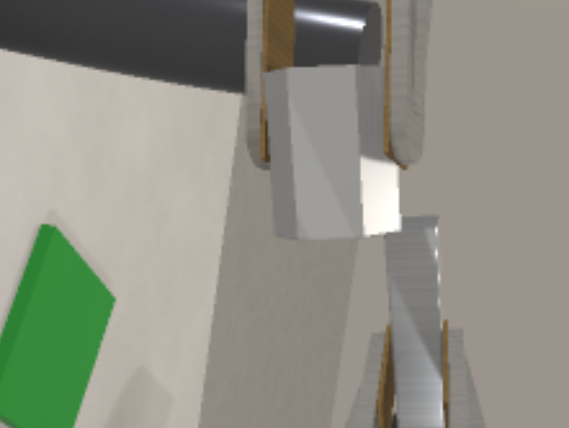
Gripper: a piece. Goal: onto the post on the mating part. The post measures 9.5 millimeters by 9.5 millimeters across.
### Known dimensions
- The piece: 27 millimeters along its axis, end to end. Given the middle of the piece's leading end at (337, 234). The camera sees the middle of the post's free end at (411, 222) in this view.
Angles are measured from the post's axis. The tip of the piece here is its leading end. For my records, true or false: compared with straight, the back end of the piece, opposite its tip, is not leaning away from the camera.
False
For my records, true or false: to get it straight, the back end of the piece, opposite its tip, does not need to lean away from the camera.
True
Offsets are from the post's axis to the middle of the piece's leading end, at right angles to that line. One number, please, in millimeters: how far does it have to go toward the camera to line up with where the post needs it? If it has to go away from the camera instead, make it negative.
-11.9 mm
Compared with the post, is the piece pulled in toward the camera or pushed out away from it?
Pulled in
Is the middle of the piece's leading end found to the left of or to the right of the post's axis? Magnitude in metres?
Left, 0.0133 m
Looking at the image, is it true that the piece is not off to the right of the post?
Yes
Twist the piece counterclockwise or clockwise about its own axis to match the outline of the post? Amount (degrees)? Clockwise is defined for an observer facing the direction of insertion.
Clockwise, 3°
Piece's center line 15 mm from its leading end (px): (332, 145)
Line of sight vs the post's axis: 76°
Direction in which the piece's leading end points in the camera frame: [0.04, 0.97, 0.22]
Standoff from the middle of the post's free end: 0.0018 m
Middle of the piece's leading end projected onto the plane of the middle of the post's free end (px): (338, 244)
